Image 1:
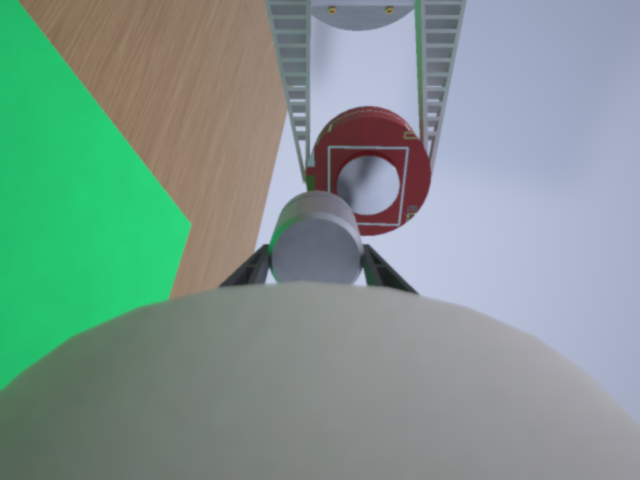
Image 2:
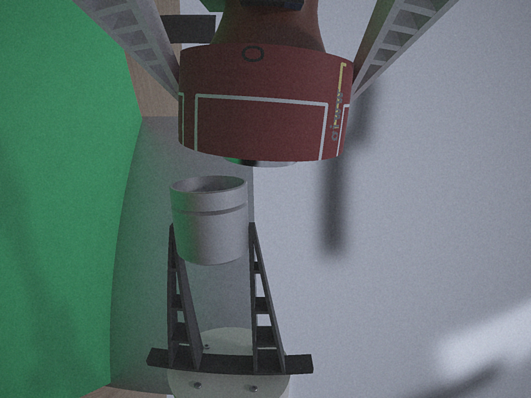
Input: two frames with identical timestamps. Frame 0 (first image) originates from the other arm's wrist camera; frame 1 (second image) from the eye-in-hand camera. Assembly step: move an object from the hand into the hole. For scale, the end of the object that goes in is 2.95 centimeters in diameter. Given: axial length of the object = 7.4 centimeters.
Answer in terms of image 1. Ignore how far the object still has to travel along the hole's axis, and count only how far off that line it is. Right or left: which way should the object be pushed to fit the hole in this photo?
It should be pushed to the left.
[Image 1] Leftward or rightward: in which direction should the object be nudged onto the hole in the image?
Leftward
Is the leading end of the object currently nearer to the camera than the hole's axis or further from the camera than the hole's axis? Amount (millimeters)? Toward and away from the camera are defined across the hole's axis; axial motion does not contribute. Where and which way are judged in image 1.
nearer, 10 mm
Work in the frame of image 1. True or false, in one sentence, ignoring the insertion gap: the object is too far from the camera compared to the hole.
False, it is not too far from the camera.
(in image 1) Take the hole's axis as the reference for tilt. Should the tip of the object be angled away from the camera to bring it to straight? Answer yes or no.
no
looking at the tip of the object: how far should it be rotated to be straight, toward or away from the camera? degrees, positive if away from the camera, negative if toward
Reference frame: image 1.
-7°
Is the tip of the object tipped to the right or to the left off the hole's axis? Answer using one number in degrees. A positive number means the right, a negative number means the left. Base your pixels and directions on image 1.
-6
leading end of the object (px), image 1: (367, 186)
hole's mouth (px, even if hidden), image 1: (316, 229)
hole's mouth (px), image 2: (208, 182)
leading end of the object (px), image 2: (259, 155)
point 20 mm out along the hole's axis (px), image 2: (206, 136)
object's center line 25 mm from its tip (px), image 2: (264, 86)
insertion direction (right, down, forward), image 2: [0.01, 0.96, 0.28]
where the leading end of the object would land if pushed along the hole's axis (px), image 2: (260, 191)
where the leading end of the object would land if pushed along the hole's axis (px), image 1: (371, 193)
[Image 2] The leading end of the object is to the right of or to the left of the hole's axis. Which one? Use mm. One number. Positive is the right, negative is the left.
21
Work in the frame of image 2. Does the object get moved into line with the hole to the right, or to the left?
left
